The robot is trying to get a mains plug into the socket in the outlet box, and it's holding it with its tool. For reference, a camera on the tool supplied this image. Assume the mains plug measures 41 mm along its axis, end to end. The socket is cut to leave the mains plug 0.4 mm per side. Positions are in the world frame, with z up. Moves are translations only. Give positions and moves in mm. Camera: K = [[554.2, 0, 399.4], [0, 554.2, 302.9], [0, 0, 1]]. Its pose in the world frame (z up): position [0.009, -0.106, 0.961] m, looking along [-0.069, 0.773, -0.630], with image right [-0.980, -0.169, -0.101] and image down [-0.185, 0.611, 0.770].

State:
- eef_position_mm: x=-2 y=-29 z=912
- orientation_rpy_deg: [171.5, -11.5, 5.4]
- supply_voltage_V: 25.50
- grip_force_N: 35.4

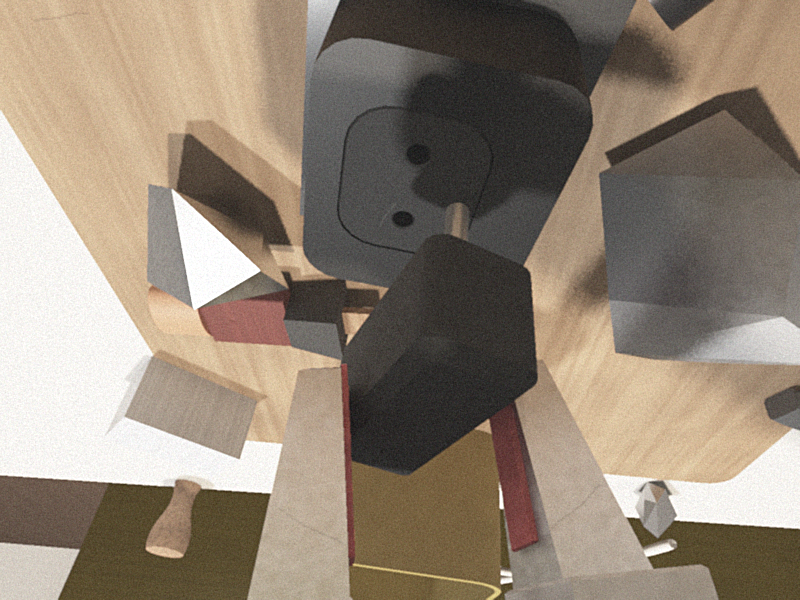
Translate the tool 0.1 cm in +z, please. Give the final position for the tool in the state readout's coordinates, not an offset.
x=-2 y=-29 z=913

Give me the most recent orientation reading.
[171.5, -11.5, 5.4]
